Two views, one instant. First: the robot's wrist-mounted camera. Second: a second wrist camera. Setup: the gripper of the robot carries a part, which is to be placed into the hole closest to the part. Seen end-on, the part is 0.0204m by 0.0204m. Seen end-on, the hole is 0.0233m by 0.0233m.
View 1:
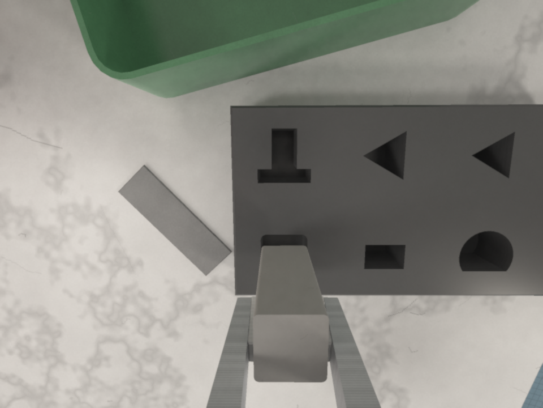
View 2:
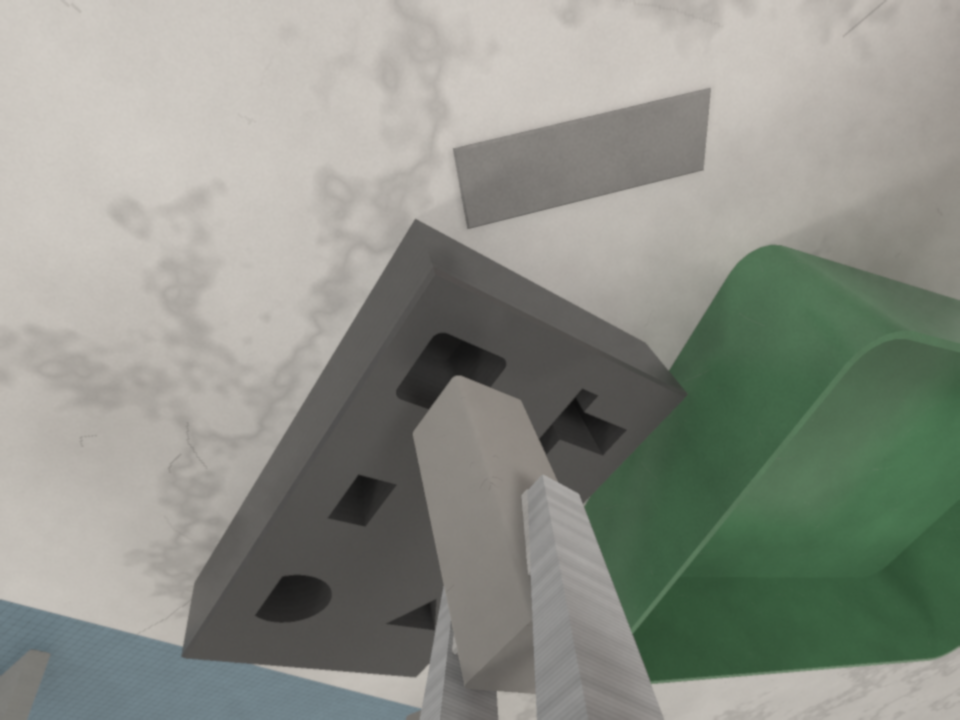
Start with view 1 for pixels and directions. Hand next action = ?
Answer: It's lined up and straight, so guide it straight in.
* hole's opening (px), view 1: (283, 256)
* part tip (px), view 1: (284, 267)
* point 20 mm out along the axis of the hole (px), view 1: (285, 272)
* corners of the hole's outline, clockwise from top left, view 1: (260, 234), (307, 234), (306, 278), (260, 278)
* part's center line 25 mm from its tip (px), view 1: (286, 292)
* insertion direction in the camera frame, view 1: [0.01, -0.18, 0.98]
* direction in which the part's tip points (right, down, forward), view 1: [0.01, -0.18, 0.98]
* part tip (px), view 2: (467, 418)
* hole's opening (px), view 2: (451, 378)
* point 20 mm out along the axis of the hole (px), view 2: (467, 429)
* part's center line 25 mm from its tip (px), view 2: (493, 496)
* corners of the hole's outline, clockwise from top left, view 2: (437, 328), (510, 361), (463, 422), (391, 396)
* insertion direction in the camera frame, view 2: [-0.23, -0.58, 0.78]
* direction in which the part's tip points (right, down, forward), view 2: [-0.23, -0.58, 0.78]
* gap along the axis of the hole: 16.0 mm
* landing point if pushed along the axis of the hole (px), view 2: (454, 378)
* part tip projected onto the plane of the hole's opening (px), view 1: (283, 255)
